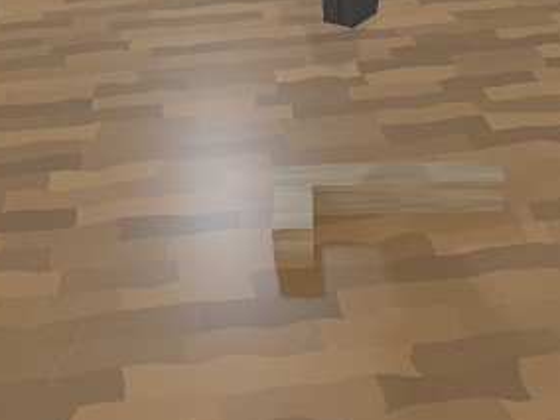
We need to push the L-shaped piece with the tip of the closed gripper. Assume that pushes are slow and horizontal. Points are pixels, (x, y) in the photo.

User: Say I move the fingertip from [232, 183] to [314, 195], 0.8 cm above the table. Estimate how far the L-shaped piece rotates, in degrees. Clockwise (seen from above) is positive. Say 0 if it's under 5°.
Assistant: 0
